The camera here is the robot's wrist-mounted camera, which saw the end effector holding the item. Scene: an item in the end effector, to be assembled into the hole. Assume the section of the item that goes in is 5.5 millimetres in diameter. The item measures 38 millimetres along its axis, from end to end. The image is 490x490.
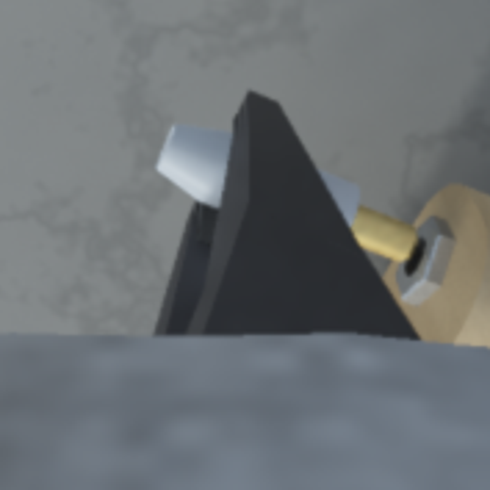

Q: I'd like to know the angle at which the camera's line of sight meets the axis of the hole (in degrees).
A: 68.6°
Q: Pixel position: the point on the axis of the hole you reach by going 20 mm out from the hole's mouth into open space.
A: x=289, y=207
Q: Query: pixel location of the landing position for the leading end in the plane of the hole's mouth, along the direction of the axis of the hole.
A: x=419, y=248
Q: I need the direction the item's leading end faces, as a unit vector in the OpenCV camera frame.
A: [0.91, 0.40, 0.11]
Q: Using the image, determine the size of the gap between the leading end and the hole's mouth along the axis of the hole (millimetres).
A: 1.3 mm
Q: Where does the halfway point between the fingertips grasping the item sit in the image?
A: x=232, y=156
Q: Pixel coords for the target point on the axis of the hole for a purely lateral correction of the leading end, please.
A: x=407, y=253
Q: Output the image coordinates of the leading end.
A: x=411, y=245
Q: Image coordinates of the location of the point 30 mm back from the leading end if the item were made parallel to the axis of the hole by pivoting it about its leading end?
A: x=217, y=167
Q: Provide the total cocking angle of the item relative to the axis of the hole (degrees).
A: 0.0°
